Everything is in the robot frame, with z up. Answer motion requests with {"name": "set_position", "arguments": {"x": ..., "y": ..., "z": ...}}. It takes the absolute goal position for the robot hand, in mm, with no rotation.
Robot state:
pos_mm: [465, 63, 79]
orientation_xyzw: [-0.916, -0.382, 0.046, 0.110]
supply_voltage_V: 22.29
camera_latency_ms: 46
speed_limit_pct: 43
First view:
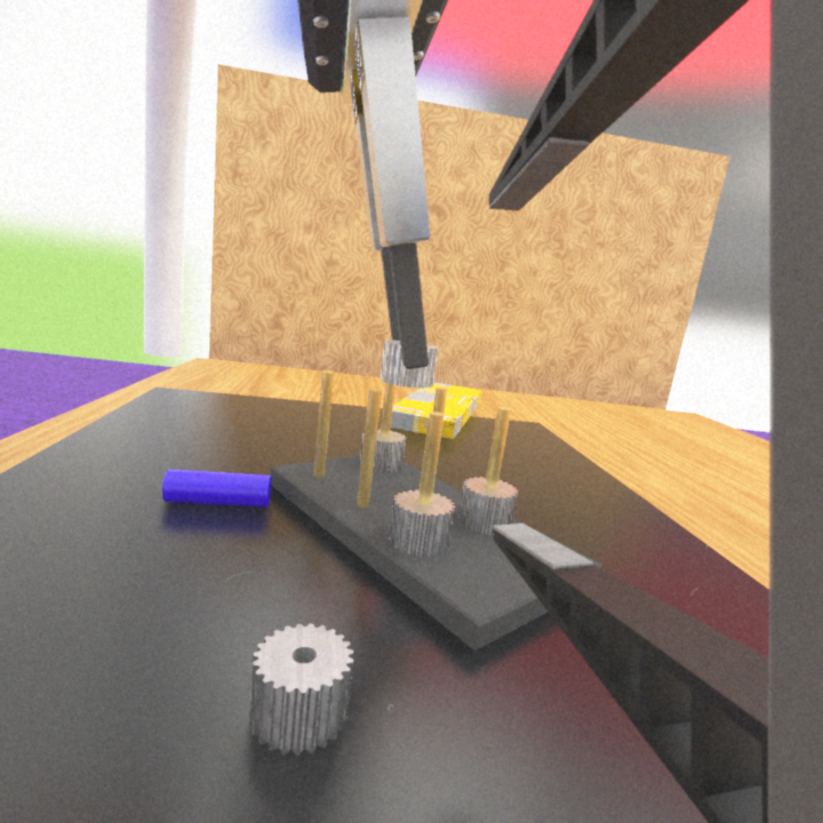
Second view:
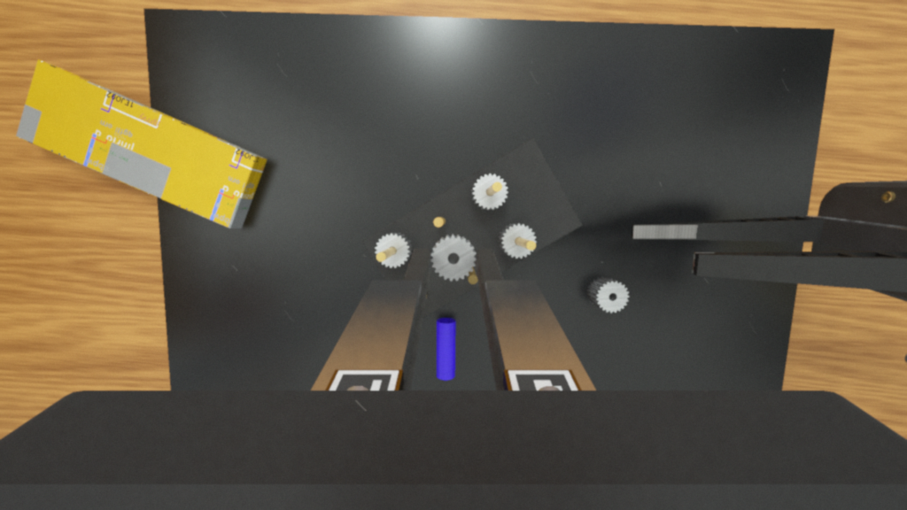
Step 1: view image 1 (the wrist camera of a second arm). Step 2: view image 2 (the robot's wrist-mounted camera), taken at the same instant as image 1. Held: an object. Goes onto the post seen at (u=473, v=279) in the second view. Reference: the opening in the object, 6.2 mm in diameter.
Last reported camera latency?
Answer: 46 ms
